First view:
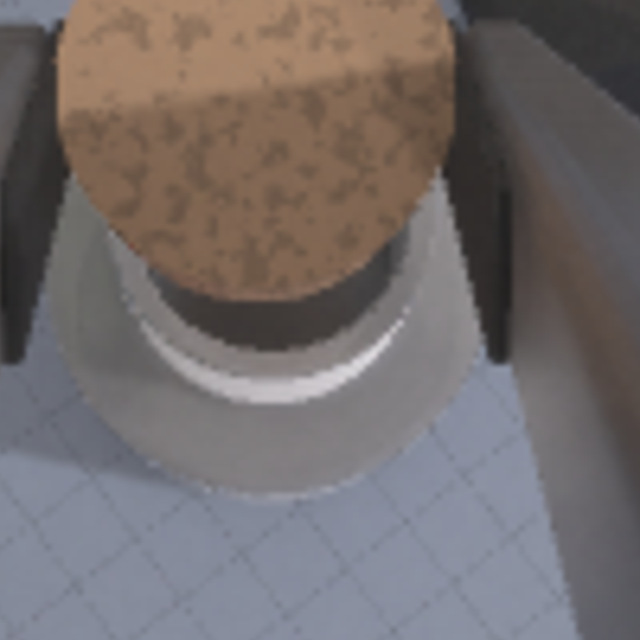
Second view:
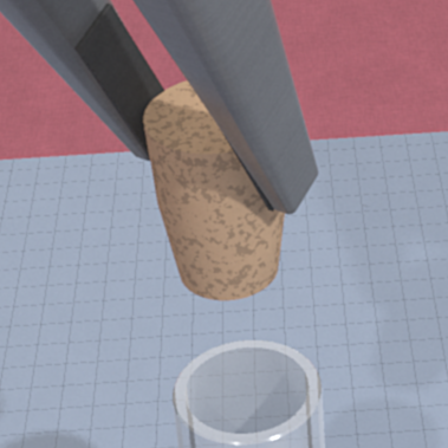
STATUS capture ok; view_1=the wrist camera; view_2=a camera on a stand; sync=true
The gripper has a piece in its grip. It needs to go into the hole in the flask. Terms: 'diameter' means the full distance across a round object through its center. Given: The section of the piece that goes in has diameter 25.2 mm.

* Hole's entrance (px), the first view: x=272, y=210
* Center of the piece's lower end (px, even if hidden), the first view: x=256, y=166
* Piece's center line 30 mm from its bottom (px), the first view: x=256, y=102
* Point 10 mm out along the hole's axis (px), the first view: x=272, y=196
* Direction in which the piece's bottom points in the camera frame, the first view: [0.00, 0.24, 0.97]
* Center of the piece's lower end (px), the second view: x=229, y=268
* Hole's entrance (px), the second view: x=247, y=389
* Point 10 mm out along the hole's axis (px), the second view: x=243, y=352
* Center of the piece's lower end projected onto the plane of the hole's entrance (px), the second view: x=239, y=387
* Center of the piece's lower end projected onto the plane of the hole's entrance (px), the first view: x=256, y=216
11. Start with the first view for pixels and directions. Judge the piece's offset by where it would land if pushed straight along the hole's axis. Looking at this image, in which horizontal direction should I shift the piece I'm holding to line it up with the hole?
To the right.
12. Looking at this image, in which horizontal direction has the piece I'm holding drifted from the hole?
To the left.
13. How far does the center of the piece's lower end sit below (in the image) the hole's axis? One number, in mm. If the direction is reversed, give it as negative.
1
